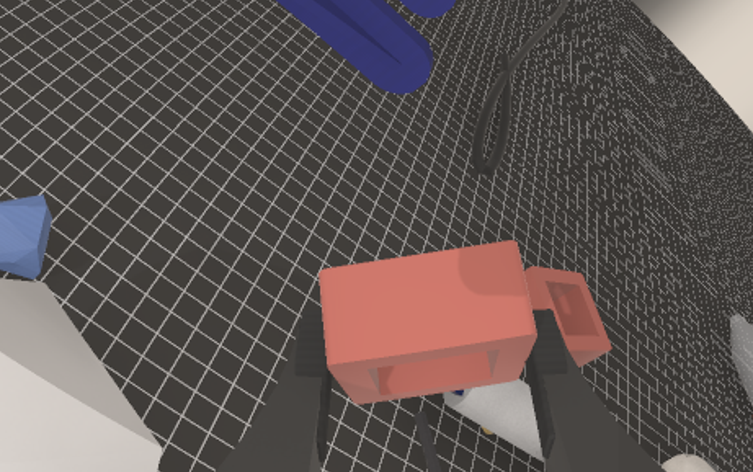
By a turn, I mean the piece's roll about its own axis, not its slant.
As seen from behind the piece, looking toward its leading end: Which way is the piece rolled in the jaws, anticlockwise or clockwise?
Anticlockwise
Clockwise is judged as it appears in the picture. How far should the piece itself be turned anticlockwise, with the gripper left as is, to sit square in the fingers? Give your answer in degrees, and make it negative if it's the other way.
-5
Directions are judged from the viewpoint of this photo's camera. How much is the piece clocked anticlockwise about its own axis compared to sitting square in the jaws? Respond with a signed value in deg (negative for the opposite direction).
+5
